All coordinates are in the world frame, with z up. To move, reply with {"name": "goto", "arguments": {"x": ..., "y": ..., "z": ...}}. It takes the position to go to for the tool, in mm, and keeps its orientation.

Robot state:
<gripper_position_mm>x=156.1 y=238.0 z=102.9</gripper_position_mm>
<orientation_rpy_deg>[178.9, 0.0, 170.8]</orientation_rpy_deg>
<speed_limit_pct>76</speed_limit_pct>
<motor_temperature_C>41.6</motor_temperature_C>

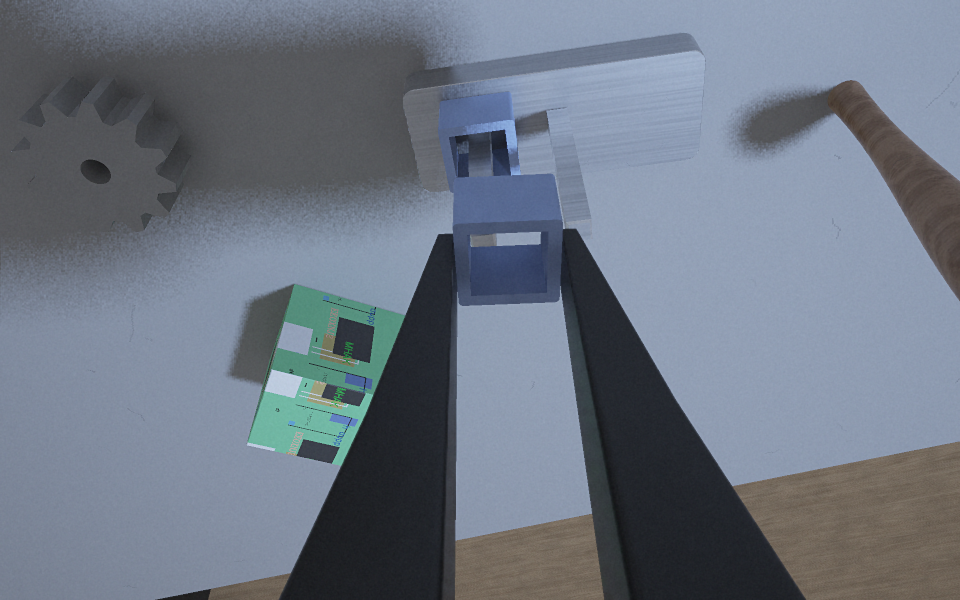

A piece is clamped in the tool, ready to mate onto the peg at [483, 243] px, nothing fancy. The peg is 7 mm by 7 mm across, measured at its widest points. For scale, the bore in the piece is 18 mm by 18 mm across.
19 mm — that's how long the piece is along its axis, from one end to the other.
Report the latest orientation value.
[178.9, 0.0, 170.8]
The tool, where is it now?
x=156.1 y=238.0 z=102.9
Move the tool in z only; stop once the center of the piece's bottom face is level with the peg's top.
{"name": "goto", "arguments": {"x": 156.1, "y": 238.0, "z": 91.7}}
